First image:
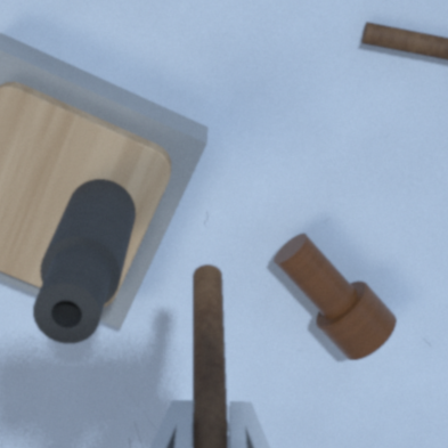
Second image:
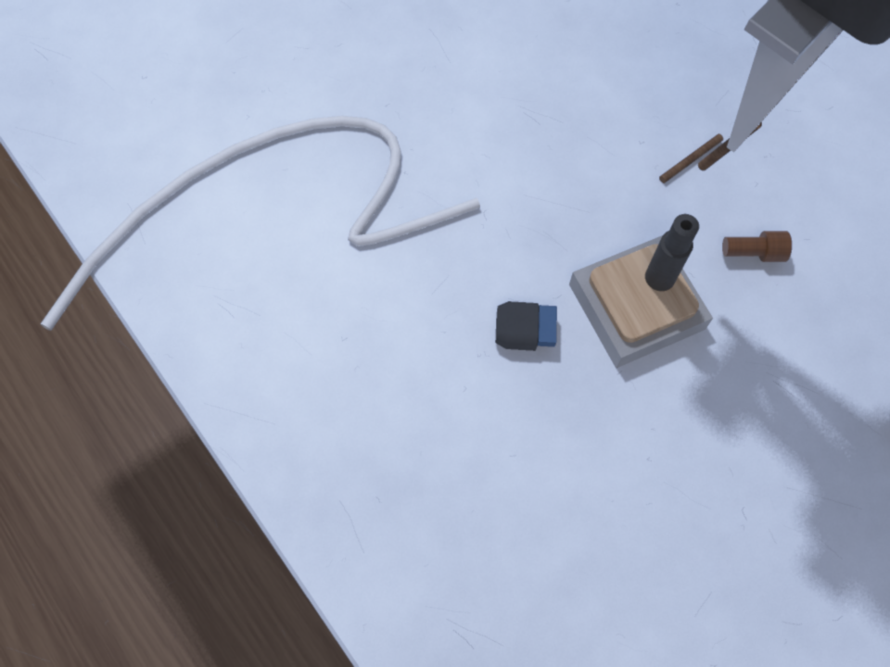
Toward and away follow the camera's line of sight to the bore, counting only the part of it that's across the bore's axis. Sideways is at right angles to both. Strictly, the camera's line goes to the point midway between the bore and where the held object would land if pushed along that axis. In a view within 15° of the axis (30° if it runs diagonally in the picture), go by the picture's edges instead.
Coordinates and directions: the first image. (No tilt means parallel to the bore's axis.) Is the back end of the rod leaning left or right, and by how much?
Right, 5°
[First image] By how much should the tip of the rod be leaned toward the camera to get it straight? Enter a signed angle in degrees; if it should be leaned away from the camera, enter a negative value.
-15°
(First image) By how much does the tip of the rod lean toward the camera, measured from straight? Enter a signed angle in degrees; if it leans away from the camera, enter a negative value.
15°
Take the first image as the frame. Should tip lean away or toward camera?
away
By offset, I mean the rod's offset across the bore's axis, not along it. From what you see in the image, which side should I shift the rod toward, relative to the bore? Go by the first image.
The left
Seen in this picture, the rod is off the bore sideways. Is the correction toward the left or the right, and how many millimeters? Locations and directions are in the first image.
Toward the left, 24 mm
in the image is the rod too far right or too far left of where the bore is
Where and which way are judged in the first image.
too far right
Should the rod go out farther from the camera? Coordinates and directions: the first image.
Yes
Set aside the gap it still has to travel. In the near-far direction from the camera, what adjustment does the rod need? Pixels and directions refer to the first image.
Move it farther from the camera.
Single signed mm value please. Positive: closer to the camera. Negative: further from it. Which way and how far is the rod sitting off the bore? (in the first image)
18
